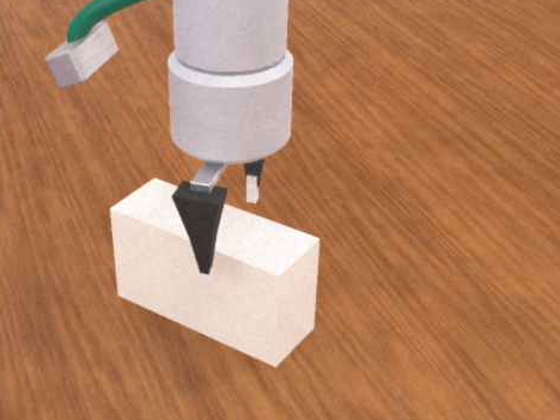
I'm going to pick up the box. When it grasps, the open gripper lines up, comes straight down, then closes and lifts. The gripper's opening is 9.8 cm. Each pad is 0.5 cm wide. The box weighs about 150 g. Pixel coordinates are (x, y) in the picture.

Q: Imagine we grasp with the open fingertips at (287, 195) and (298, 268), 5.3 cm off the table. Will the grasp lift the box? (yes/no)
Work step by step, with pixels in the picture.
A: Way in: a finger hits the box at (295, 237).
Answer: no
